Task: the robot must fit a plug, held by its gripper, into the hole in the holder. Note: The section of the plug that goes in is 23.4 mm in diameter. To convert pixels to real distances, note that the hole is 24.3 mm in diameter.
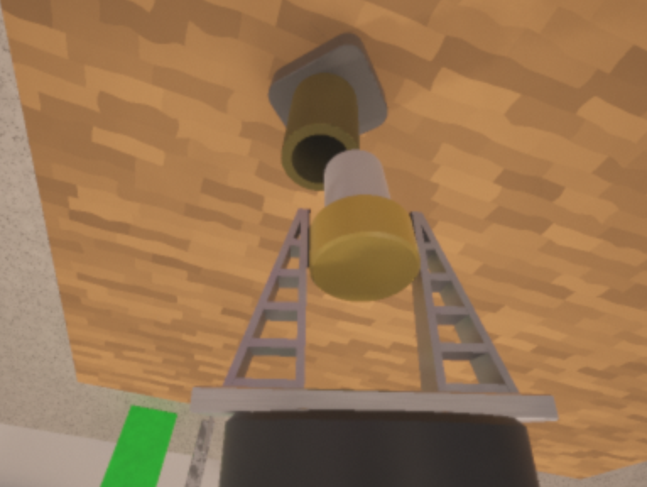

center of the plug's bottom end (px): (353, 174)
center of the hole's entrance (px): (320, 160)
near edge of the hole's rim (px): (320, 134)
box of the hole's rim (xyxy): [291, 134, 349, 183]
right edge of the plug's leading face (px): (382, 173)
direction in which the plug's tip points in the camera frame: [0.01, -0.72, 0.69]
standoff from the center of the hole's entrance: 15 mm
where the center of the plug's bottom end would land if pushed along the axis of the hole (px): (352, 152)
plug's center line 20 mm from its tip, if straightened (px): (354, 209)
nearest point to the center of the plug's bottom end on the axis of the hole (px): (318, 182)
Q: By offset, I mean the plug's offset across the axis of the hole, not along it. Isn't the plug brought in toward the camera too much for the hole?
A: Yes
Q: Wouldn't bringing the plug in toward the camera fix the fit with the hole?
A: No
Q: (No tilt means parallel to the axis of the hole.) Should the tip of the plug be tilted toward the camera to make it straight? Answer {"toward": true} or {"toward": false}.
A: {"toward": false}
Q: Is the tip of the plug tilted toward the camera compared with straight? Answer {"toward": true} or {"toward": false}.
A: {"toward": true}
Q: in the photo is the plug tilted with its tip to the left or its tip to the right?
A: left
